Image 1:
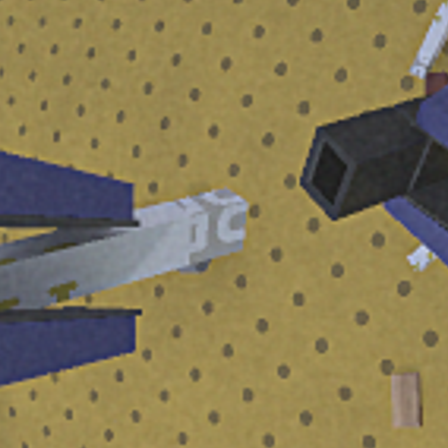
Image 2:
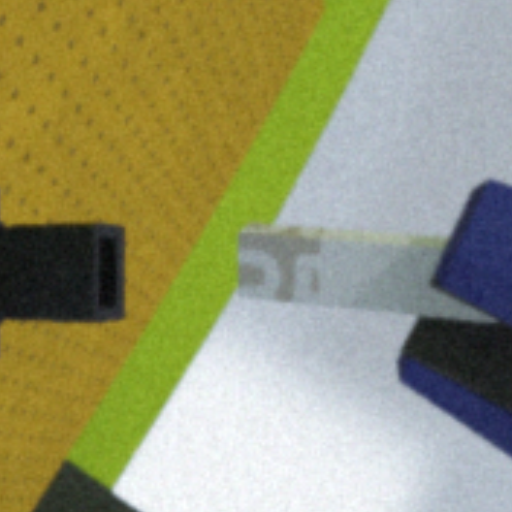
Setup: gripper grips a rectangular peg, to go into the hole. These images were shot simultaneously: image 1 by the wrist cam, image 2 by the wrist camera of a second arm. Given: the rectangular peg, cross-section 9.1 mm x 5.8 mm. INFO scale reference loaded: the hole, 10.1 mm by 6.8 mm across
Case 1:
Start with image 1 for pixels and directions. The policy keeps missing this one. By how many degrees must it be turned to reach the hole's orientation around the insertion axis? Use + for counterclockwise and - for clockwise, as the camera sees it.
-16.9°

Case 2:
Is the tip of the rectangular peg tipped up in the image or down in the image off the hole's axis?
down

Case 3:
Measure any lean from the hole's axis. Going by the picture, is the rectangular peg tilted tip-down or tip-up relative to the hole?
tip-down

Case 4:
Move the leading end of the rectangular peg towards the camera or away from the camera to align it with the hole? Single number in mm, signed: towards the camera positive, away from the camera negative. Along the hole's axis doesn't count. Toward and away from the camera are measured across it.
0.6

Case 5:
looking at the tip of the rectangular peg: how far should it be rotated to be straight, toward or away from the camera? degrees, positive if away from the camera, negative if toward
-3.4°

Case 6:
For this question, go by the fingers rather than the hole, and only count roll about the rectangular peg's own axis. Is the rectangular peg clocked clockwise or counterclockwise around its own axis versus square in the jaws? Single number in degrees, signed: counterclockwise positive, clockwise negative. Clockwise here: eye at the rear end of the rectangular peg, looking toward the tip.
-28.6
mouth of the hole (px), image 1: [326, 174]
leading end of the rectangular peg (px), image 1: [234, 218]
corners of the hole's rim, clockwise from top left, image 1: [322, 141], [345, 165], [330, 206], [308, 182]
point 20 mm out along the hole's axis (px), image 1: [236, 204]
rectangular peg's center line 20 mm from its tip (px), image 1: [132, 246]
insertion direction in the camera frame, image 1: [0.85, -0.29, 0.44]
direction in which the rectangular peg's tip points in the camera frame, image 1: [0.84, -0.23, 0.49]
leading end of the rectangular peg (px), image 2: [244, 259]
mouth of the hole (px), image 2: [110, 272]
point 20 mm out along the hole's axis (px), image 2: [240, 272]
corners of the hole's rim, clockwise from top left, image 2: [100, 237], [119, 239], [119, 305], [100, 307]
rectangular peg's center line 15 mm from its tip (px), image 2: [351, 268]
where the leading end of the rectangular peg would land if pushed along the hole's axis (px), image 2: [106, 260]
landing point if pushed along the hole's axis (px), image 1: [328, 186]

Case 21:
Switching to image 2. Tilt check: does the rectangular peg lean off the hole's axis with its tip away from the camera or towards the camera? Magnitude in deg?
0.7° towards
